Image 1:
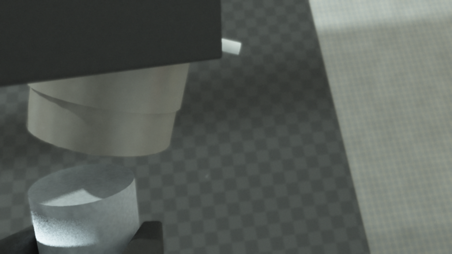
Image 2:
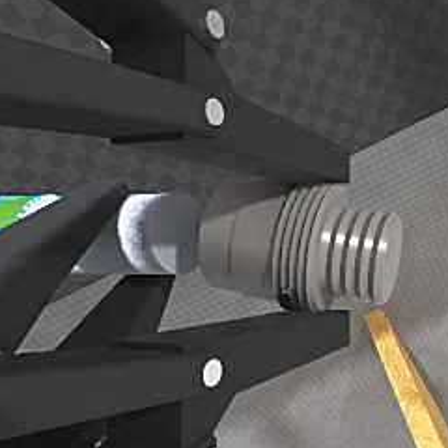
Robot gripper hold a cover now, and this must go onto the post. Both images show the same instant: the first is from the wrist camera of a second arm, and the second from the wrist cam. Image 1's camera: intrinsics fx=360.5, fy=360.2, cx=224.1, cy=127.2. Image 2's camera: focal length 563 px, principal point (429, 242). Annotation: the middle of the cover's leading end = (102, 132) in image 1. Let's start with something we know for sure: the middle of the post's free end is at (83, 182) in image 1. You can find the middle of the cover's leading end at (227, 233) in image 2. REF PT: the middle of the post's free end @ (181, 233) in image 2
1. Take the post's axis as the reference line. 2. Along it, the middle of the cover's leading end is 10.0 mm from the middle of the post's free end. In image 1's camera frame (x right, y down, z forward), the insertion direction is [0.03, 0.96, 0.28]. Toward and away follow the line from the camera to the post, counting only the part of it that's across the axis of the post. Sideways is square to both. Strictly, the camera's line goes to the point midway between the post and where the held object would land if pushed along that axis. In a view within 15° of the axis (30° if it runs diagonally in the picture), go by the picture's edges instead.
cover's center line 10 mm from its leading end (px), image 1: (109, 89)
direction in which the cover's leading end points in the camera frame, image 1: [-0.23, 0.95, 0.22]
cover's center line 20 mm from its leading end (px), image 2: (297, 244)
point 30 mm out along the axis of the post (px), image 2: (277, 232)
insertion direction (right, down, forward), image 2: [-0.95, 0.01, 0.31]
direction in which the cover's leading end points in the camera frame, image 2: [-0.98, -0.15, 0.12]
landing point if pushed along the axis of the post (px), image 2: (197, 233)
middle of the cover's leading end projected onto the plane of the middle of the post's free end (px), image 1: (107, 173)
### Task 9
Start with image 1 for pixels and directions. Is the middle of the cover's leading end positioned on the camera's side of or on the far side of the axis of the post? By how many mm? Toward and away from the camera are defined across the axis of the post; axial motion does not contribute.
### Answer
2.9 mm to the far side
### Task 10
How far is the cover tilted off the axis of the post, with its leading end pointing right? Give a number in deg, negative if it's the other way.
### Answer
-14.4
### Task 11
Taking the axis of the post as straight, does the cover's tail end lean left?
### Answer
no
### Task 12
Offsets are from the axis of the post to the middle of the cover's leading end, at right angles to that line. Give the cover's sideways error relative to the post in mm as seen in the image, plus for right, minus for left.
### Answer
+5.4 mm
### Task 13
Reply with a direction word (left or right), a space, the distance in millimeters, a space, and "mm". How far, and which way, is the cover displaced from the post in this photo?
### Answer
right 5.4 mm
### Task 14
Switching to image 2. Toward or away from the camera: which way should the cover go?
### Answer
Toward the camera
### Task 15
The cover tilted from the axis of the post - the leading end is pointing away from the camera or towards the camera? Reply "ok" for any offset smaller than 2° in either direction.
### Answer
towards
